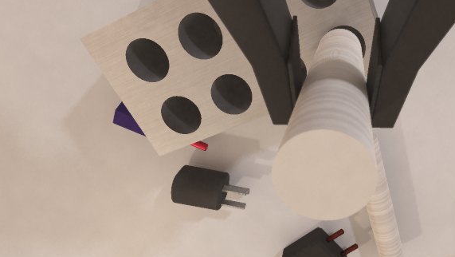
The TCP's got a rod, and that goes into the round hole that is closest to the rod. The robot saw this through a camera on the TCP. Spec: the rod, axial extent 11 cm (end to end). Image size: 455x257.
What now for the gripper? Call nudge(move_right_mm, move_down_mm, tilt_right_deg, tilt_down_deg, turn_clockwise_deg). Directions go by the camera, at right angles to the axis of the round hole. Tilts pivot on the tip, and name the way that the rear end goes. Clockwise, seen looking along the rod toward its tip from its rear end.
nudge(1.7, -0.3, 2, -1, 0)
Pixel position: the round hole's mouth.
(343, 49)
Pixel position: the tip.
(339, 51)
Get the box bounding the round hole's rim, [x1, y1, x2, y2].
[321, 25, 365, 71]
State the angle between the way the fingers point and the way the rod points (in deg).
58
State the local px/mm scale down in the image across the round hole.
2.2
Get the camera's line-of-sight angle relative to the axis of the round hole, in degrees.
10
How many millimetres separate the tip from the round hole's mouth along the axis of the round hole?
Hard to tell from nearly end-on: roughly 0 to 10 mm. A look from the side would settle it.
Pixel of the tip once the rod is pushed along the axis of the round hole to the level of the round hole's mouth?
(339, 49)
